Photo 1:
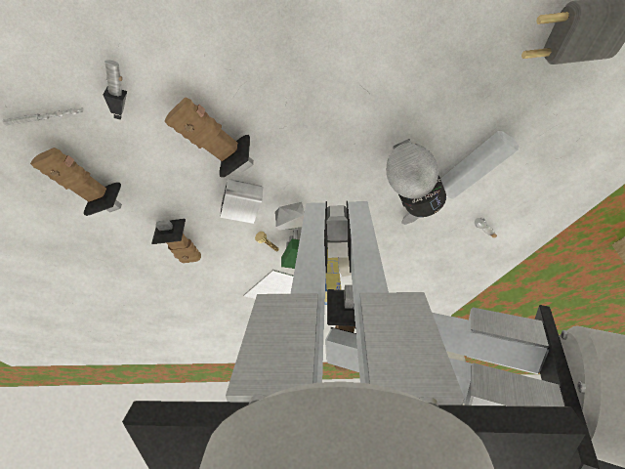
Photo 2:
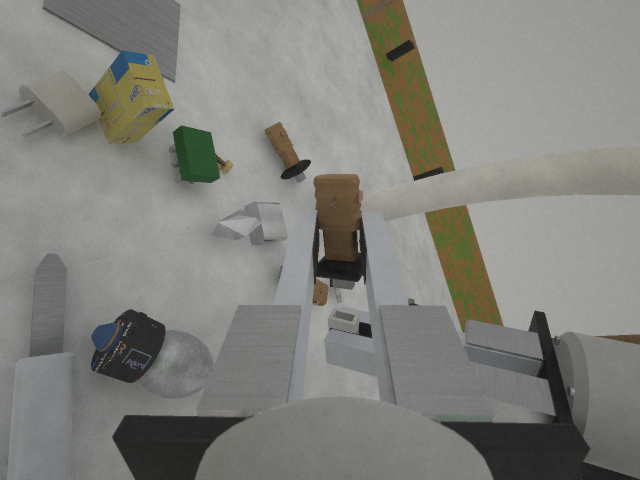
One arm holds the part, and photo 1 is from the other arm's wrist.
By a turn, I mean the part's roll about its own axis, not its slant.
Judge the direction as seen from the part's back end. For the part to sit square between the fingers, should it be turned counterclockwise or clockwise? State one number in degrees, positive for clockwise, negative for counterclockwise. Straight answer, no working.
-21.0
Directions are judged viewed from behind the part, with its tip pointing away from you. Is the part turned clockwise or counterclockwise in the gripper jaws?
clockwise
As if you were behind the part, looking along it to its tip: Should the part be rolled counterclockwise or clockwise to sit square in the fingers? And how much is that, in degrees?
counterclockwise, 21.0°
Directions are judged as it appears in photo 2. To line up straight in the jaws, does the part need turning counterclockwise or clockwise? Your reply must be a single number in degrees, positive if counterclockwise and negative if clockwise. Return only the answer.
+21.0
